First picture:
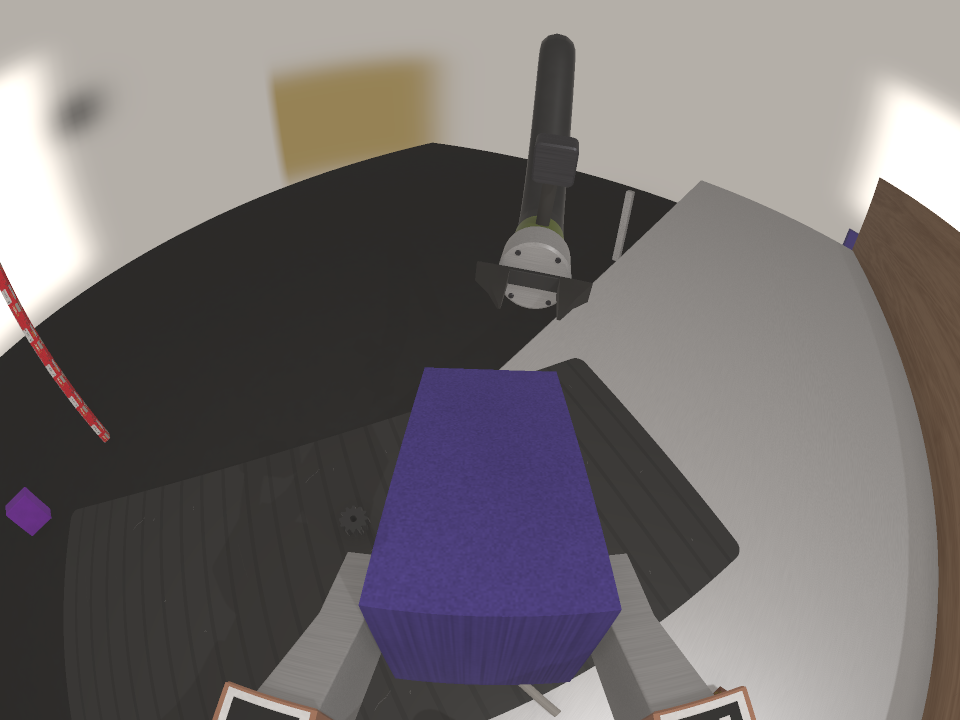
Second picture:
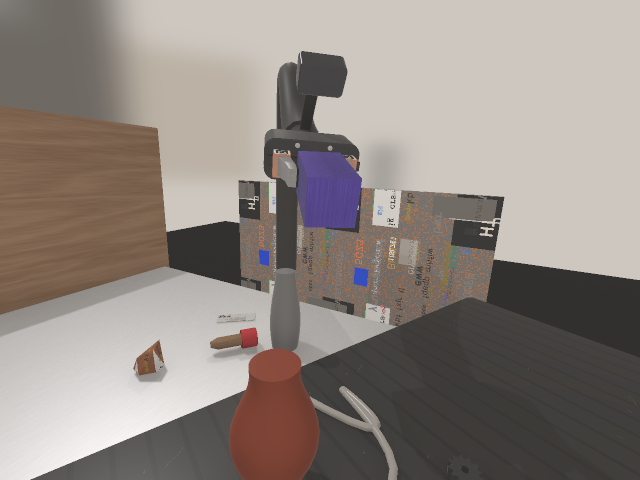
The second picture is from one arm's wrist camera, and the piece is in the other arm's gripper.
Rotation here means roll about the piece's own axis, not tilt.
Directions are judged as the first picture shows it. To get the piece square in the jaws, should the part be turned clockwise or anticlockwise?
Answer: anticlockwise
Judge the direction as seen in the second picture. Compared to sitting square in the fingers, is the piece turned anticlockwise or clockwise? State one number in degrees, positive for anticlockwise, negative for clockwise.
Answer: 2.0
